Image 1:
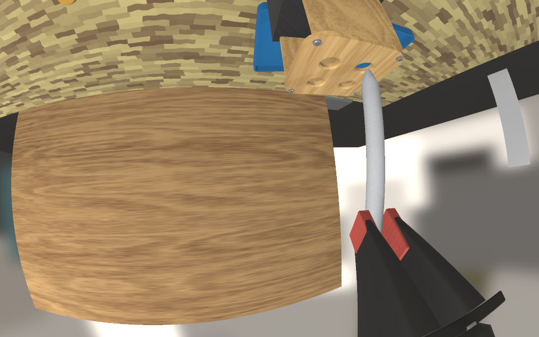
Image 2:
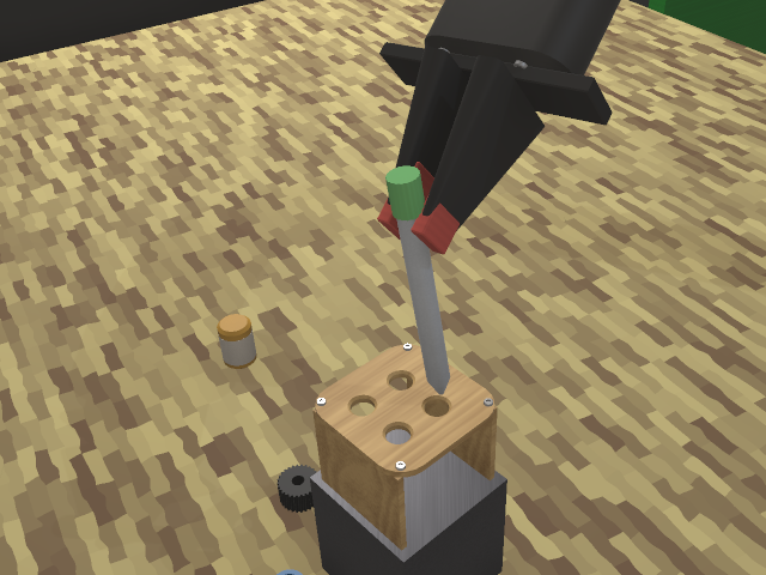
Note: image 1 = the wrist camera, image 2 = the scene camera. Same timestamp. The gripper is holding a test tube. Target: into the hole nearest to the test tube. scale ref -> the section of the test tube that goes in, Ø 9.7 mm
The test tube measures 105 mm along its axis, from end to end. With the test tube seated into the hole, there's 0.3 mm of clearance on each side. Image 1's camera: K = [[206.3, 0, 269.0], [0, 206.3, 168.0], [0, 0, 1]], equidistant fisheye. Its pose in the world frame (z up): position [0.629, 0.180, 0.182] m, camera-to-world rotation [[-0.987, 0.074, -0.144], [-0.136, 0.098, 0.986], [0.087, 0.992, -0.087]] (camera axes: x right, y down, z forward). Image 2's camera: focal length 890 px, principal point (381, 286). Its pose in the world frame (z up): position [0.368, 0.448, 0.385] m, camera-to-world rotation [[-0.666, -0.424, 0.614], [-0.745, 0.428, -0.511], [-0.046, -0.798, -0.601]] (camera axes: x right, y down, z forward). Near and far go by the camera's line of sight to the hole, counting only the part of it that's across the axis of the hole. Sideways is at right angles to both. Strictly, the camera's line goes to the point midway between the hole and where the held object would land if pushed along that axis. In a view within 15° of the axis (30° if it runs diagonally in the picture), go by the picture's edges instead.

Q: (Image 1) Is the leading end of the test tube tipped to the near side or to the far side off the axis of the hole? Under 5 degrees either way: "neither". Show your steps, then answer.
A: If it were straight, the test tube would be seen about 62° from end-on
It's seen about 64° from end-on
Its tail end leans 64 - 62 = 2° to the far side, so its leading end points to the near side
Answer: neither
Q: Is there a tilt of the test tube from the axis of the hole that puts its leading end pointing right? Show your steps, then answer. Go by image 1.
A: Leading end at (367, 69)
50 mm back along its center line: (375, 163)
If it were straight, that would be at (387, 162)
The difference has a component of 11.5 px left
At about 1.95 px/mm, that's 11.5 / 1.95 = 5.9 mm
Its tail end leans asin(5.9 / 50) = 7° that way, so its leading end points right
Answer: yes
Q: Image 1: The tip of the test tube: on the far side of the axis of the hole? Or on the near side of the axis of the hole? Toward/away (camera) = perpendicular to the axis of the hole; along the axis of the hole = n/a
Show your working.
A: Image 1: leading end at (367, 69), hole at (364, 68)
Image 2: leading end at (441, 392), hole at (436, 405)
Let g be the gap along the axis, d the offset away from image 1's camera, and s the offset to the right in image 1
s ≈ 1.6 mm
In image 1 it looks 1.2 mm out along the axis: 0.88 g + 0.48 d = 1.2
In image 2 it looks 5.4 mm out along the axis: 0.71 g - 0.7 d - 0.07 s = 5.4
Solving: g = 3.6 mm, d = -4.2 mm
Answer: near side
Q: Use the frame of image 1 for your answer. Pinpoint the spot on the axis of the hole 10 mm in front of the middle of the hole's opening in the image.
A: (368, 83)
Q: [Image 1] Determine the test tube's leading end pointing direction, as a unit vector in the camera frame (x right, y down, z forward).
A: [0.00, -1.00, 0.00]
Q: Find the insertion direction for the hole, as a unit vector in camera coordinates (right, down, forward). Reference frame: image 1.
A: [-0.09, -0.99, 0.09]
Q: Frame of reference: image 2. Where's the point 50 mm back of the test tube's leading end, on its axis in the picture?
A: (424, 299)
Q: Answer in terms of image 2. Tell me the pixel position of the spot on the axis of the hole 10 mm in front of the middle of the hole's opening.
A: (436, 388)
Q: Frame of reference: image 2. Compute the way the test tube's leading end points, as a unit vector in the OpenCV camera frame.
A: [0.17, 0.78, 0.60]
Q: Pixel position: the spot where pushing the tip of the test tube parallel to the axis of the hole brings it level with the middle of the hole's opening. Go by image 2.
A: (441, 399)
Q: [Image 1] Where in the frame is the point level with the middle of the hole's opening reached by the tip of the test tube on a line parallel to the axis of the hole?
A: (366, 64)
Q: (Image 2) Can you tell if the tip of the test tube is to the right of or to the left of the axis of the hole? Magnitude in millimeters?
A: right, 1.9 mm
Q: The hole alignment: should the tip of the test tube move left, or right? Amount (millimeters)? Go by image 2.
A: left, 1.9 mm
